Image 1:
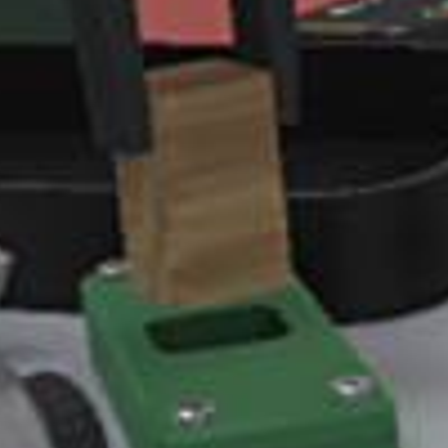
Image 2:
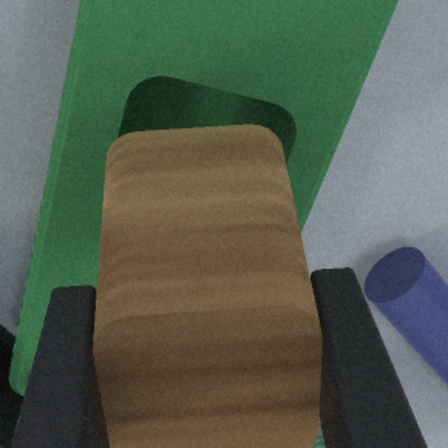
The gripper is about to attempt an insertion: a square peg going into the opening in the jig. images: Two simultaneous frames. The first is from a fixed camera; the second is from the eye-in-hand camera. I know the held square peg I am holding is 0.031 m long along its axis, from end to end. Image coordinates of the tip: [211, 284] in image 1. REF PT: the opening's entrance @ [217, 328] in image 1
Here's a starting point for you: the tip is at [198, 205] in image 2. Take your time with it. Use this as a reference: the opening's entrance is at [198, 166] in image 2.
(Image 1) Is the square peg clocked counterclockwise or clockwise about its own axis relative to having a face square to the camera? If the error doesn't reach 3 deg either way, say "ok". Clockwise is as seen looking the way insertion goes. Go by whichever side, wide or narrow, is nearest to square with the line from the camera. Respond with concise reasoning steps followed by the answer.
Across its tip, its midline runs from [151, 298] to [268, 270]
Square to the camera, that would run from [144, 291] to [277, 277]
So it's rolled about 27° counterclockwise
Final answer: Counterclockwise

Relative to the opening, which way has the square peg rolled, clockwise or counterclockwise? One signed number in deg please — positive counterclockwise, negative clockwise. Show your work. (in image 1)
Across its tip, its midline runs from [151, 298] to [268, 270]
Matched to the opening, that would run from [145, 293] to [276, 275]
So it's rolled about 19° counterclockwise
Final answer: 19

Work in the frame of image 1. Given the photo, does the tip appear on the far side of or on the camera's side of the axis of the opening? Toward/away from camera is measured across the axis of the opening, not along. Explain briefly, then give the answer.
Image 1: tip at [211, 284], opening at [217, 328]
Image 2: tip at [198, 205], opening at [198, 166]
Let g be the gap along the axis, d the offset away from image 1's camera, and s the offset to the right in image 1
s ≈ -0.2 mm
In image 1 it looks 6.7 mm out along the axis: 0.96 g + 0.27 d = 6.7
In image 2 it looks 4.3 mm out along the axis: 0.51 g + 0.77 d - 0.39 s = 4.3
Solving: g = 6.7 mm, d = 1.1 mm
Final answer: Far side

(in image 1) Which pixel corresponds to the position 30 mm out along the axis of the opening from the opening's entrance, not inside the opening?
[195, 132]

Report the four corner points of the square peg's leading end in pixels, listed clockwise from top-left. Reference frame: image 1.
[121, 286], [237, 259], [301, 282], [183, 311]

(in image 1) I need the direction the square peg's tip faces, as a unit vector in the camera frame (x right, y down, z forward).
[0.07, 0.95, 0.29]

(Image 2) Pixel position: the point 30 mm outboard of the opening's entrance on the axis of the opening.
[210, 328]

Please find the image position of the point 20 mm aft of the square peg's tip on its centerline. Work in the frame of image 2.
[205, 315]

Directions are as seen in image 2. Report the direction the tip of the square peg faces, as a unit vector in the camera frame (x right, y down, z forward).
[-0.07, -0.67, 0.74]

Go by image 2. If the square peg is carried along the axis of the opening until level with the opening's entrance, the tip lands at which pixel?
[196, 175]

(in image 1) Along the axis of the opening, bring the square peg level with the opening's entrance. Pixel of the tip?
[215, 326]

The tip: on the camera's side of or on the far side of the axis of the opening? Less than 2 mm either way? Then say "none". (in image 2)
none

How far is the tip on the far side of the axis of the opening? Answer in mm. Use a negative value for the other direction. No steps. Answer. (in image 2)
1.2

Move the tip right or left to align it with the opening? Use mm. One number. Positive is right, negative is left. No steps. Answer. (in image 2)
0.4

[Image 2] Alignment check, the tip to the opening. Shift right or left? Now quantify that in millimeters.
Right, 0.4 mm
